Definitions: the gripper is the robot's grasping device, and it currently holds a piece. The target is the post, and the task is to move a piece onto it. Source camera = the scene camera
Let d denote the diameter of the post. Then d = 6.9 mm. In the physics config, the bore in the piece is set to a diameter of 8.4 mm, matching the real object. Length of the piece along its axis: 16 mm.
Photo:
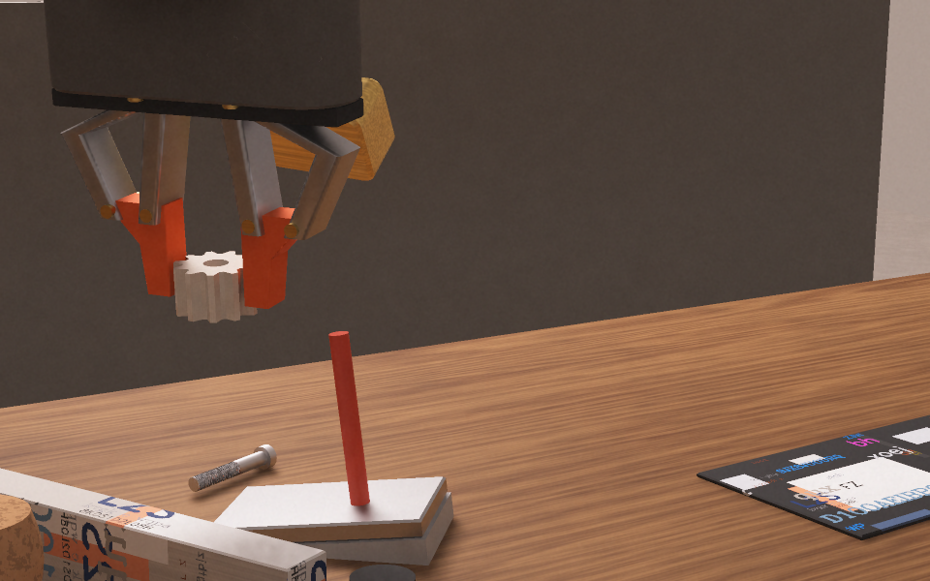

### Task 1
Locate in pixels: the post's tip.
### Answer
(338, 333)
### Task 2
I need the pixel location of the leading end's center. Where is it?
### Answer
(218, 309)
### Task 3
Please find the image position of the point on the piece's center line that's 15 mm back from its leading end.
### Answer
(216, 265)
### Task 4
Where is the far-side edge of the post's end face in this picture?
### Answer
(338, 331)
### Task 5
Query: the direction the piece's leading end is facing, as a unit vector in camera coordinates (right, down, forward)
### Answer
[0.01, 0.95, 0.30]
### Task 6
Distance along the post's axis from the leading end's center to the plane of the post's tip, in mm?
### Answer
16.3 mm
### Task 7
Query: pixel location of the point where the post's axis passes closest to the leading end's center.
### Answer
(332, 287)
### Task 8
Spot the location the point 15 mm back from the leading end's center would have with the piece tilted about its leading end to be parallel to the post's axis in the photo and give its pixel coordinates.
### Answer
(212, 264)
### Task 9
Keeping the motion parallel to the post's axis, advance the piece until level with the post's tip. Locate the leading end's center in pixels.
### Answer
(225, 357)
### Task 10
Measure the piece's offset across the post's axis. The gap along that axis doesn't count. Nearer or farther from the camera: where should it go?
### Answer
farther
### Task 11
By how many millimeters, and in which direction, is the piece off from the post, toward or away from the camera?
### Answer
13.3 mm toward the camera
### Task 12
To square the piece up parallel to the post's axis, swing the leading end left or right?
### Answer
right
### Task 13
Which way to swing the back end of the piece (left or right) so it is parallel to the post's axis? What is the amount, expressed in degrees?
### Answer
left, 5°
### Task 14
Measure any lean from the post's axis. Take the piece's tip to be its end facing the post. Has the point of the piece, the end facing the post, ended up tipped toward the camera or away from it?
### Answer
Away from it
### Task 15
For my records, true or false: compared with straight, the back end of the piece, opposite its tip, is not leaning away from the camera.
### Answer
True
